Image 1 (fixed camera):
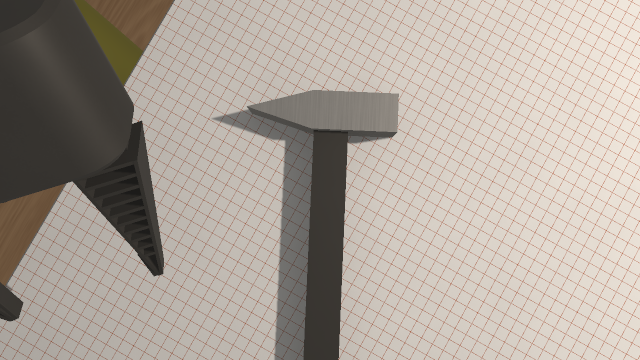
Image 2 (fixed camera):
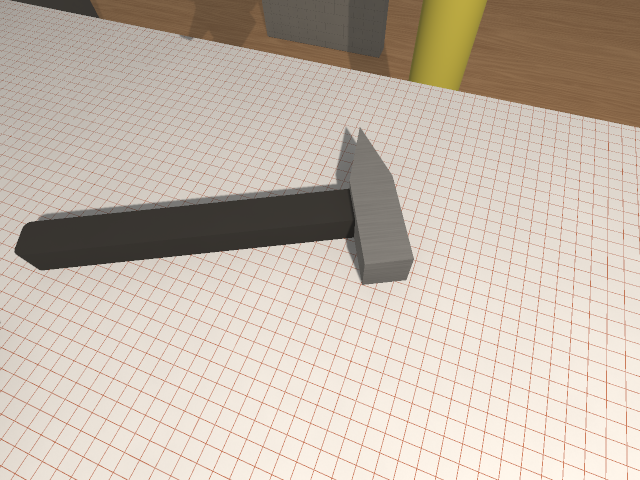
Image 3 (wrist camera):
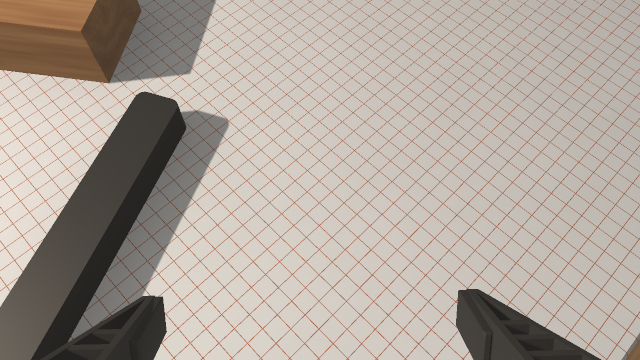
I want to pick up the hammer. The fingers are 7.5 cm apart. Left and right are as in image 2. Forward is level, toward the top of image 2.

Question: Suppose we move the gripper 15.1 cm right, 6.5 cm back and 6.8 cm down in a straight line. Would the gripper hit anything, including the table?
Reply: No.
